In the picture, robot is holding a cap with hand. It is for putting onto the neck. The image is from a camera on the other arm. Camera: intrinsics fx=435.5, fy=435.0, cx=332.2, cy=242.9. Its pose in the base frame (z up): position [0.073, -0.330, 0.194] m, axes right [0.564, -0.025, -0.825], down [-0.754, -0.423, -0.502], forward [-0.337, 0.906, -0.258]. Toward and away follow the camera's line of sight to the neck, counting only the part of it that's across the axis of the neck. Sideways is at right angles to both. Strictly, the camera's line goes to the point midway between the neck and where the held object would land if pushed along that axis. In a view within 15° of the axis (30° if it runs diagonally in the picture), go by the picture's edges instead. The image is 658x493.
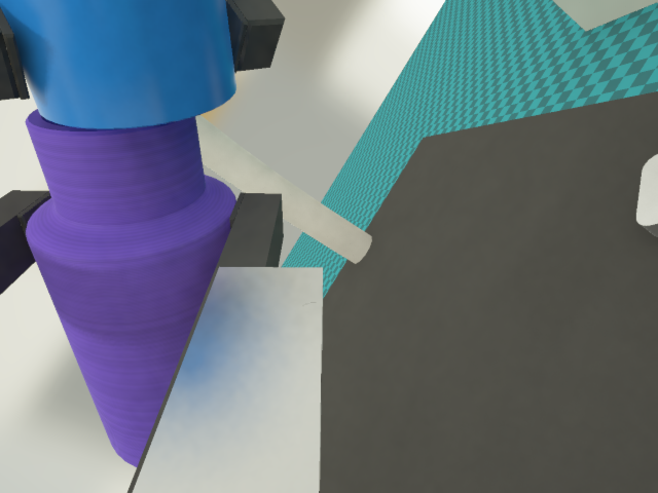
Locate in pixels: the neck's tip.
[114, 108]
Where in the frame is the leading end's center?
[143, 94]
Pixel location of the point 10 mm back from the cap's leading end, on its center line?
[130, 43]
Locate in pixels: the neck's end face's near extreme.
[116, 129]
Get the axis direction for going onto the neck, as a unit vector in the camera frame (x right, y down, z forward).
[-0.02, 0.85, 0.53]
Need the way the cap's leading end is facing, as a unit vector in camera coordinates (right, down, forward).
[0.00, 0.80, 0.59]
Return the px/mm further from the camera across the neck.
1.2
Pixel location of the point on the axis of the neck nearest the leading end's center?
[110, 92]
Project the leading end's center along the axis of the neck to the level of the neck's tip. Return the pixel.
[146, 111]
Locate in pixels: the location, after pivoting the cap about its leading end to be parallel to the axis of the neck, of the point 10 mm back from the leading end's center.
[132, 42]
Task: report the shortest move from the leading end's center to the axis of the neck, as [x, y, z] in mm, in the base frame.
[-4.0, 1.6, 6.4]
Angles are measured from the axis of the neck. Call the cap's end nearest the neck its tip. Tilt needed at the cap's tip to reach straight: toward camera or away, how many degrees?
Toward, 4°
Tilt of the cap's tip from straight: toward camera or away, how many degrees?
Away, 4°
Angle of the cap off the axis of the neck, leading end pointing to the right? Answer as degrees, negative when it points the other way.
3
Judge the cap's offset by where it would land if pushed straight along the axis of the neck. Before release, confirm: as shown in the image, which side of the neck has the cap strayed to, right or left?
Right
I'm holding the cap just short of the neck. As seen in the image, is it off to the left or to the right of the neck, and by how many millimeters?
To the right, 6.3 mm
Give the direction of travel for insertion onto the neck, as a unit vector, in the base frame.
[-0.83, 0.12, -0.55]
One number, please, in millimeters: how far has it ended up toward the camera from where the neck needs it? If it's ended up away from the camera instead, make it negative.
+4.4 mm
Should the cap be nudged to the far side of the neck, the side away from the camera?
Yes
